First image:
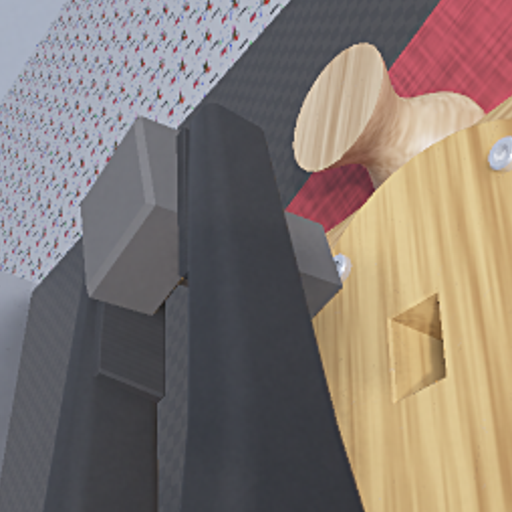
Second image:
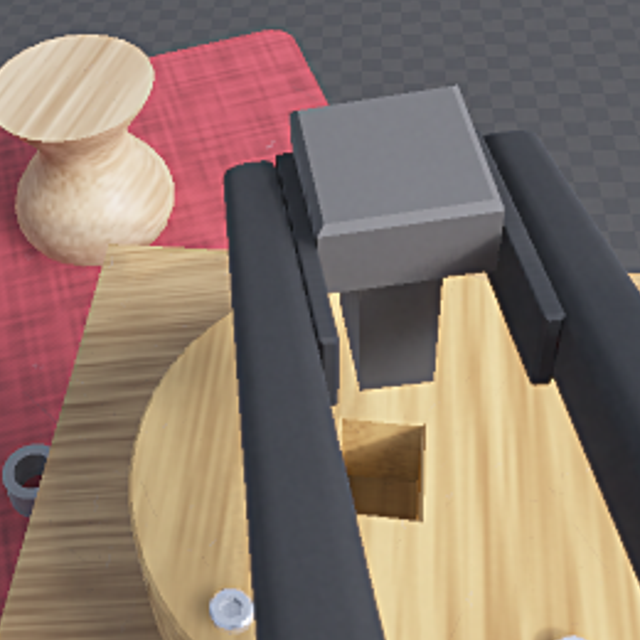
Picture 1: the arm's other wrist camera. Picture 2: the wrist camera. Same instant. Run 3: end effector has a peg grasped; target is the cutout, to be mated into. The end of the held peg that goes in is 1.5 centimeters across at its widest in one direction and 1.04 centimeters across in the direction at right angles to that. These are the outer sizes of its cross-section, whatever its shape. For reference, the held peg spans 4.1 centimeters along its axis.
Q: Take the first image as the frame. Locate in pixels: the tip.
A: x=319, y=275
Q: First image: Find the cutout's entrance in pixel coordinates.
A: x=415, y=345
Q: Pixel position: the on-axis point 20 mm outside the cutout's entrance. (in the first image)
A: x=329, y=310
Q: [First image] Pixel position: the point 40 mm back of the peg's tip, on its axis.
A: x=118, y=206
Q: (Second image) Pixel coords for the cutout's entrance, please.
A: x=379, y=466
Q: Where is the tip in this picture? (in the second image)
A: x=385, y=346
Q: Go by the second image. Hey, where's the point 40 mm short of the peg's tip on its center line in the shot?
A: x=390, y=160
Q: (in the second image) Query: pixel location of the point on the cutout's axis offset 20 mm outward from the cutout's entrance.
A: x=382, y=389
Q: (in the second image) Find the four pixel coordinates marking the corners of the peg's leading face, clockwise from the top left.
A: x=348, y=315, x=404, y=307, x=424, y=380, x=365, y=387
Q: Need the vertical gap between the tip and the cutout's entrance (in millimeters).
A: 22 mm
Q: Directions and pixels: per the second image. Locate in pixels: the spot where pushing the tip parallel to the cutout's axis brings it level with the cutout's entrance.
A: x=382, y=432
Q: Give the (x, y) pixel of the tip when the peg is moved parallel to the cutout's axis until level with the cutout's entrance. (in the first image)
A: x=413, y=315
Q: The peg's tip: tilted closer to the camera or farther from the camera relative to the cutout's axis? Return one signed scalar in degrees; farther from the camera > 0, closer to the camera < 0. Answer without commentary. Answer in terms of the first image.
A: 2.5
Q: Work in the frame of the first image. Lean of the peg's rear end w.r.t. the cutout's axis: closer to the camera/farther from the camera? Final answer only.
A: Closer
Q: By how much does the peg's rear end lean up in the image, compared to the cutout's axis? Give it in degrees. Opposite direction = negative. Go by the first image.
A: -3.6
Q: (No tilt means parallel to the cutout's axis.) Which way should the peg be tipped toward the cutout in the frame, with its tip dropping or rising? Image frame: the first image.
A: dropping
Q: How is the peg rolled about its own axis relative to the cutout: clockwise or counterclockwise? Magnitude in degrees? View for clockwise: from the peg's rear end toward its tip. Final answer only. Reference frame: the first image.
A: Counterclockwise, 14.4°
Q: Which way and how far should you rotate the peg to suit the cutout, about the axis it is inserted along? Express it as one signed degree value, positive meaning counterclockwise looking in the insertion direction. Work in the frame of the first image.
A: -14.4°
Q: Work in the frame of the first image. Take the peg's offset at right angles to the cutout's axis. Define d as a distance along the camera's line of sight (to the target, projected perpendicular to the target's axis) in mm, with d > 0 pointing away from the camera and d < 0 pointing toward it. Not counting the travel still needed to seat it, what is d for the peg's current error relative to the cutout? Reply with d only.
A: 4
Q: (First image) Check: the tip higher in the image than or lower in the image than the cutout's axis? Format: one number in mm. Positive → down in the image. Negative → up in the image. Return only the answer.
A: -5
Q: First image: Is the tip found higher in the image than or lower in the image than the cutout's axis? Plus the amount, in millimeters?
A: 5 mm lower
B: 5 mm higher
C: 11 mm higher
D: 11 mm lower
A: B
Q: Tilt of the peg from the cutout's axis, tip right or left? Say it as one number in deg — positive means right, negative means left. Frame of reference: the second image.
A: 0.4
